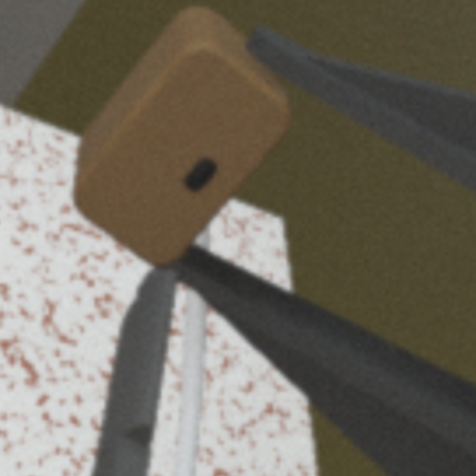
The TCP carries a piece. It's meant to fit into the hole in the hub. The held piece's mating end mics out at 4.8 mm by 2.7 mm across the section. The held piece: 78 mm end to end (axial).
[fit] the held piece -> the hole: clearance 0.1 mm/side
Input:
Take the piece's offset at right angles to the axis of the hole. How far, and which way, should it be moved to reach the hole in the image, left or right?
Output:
6.9 mm right

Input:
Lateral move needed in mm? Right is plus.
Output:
6.9 mm

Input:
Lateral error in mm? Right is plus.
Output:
-6.9 mm

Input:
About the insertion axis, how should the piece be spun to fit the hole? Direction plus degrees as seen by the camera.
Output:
CW 10°

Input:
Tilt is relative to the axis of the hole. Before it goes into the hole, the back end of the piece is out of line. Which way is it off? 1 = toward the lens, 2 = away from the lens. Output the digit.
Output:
2

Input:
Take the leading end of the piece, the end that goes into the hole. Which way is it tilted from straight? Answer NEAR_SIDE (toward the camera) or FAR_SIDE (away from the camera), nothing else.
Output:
NEAR_SIDE

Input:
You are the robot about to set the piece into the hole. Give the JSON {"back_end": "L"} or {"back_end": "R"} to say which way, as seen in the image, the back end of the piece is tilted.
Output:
{"back_end": "L"}

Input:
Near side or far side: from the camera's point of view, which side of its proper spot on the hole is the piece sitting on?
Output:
Far side

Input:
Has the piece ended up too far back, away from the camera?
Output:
Yes
